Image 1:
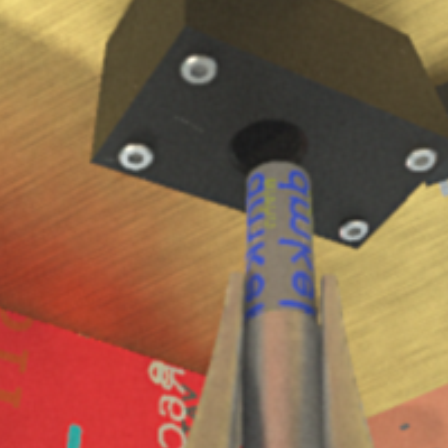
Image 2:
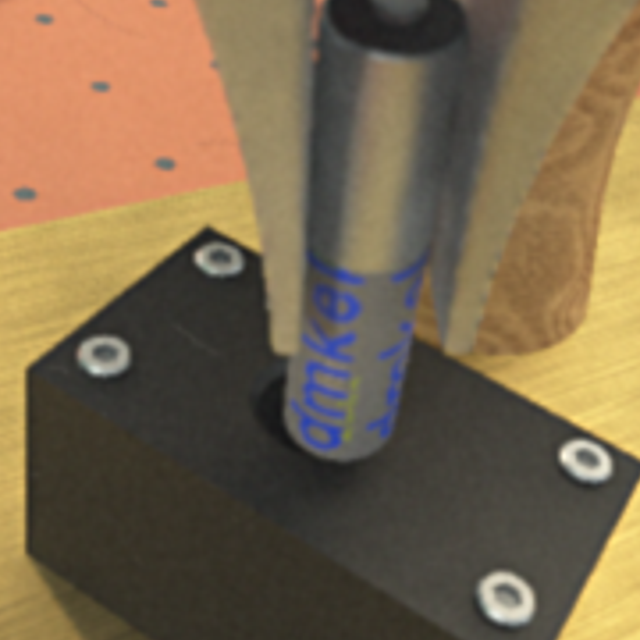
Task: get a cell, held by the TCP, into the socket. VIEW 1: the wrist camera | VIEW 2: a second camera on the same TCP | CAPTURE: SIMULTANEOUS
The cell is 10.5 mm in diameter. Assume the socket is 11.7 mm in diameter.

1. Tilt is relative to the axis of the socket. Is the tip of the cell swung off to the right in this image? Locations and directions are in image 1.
Yes.

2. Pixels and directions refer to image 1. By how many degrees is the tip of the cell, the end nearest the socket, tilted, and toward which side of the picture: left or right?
7.1° to the right

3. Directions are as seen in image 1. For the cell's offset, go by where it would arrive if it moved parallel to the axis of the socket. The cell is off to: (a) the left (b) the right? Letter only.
b

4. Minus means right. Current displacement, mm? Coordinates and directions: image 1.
-1.0 mm

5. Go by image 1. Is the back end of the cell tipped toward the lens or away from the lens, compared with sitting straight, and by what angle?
Away from the lens, 3.4°

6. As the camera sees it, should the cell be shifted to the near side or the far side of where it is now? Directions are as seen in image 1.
the near side

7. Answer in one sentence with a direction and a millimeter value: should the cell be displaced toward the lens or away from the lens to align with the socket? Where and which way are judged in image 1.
It should be displaced 4.5 mm toward the lens.
